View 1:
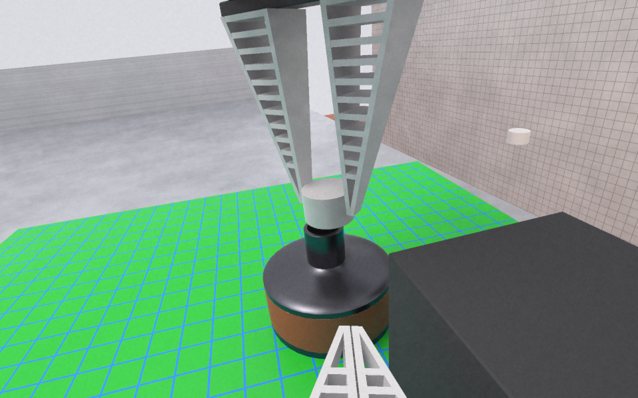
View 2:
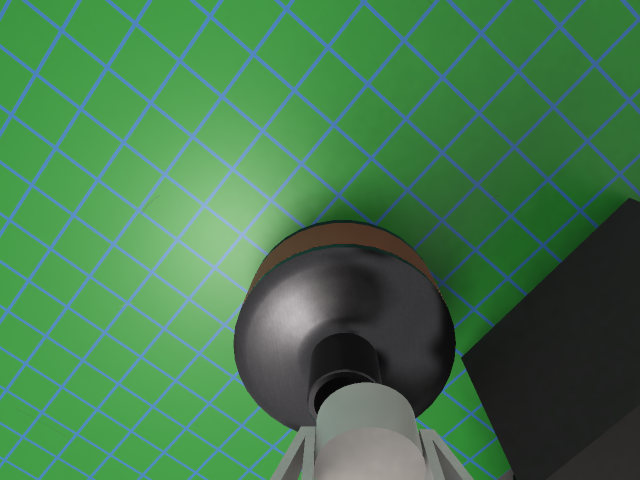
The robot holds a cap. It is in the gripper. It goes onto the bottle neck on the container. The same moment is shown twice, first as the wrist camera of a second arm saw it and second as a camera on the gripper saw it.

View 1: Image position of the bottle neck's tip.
(323,226)
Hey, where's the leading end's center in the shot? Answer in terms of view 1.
(329,216)
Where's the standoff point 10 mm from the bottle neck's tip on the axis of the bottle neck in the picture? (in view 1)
(321,208)
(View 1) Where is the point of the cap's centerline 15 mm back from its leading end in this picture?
(326,188)
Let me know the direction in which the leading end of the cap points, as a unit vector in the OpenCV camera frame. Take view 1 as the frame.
[0.10, 0.89, 0.44]
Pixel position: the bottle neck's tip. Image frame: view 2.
(345,403)
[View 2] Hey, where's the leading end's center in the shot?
(365,422)
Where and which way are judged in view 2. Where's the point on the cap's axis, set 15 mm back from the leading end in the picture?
(369,471)
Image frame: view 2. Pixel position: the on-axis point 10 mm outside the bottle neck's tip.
(346,431)
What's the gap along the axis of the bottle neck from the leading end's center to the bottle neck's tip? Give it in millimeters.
6.7 mm
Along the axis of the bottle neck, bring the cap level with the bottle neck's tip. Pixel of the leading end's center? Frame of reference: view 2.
(364,404)
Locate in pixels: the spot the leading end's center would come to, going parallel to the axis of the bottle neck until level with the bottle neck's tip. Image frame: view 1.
(330,228)
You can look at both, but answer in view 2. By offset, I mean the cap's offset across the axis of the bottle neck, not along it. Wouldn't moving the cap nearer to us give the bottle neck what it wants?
Yes
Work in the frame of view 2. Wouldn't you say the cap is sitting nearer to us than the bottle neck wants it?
No
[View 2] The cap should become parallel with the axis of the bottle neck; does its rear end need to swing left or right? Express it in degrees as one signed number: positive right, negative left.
0
